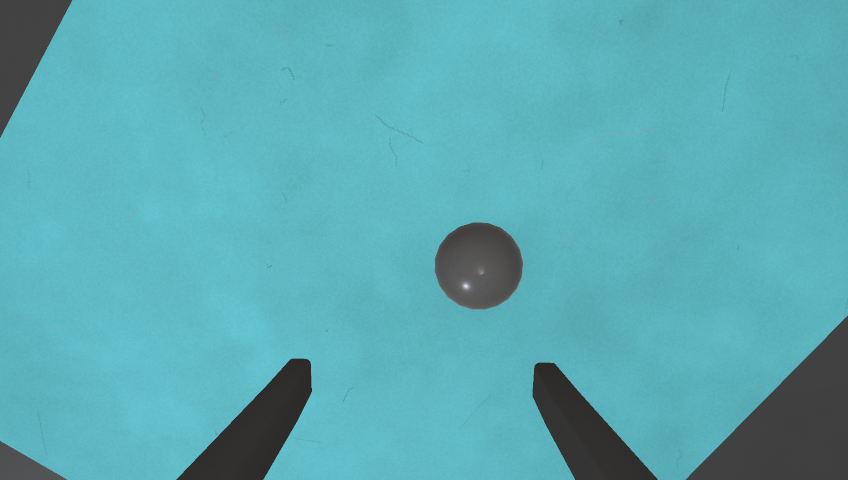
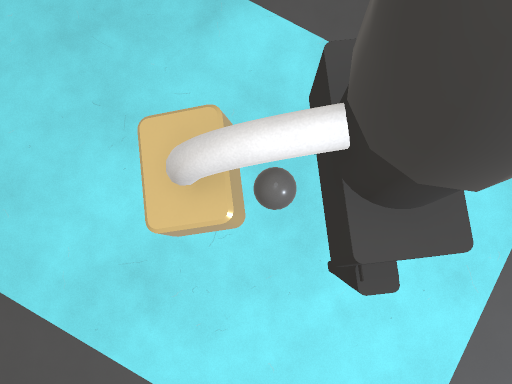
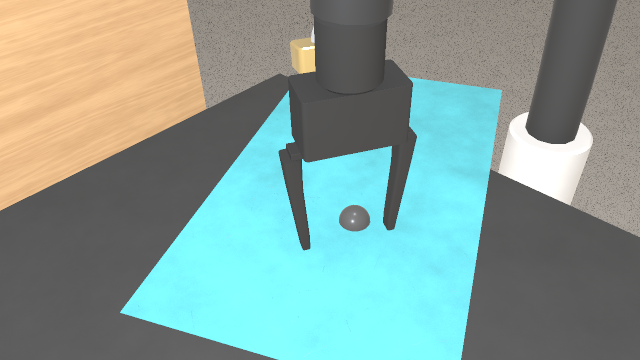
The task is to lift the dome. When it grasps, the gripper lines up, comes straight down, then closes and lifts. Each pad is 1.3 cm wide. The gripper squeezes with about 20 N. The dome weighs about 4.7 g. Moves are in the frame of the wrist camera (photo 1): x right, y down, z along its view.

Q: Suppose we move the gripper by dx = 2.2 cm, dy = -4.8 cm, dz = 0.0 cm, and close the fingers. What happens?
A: It slips out of the fingers as they lift.

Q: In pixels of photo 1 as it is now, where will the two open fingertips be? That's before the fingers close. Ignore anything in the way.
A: (376, 231) and (598, 234)

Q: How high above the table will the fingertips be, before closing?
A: 0.9 cm

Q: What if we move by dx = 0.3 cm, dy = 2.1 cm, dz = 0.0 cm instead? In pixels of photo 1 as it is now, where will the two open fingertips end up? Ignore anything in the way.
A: (320, 441) and (542, 444)

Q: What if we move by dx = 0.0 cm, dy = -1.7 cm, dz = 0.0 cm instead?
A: (311, 325) and (533, 329)
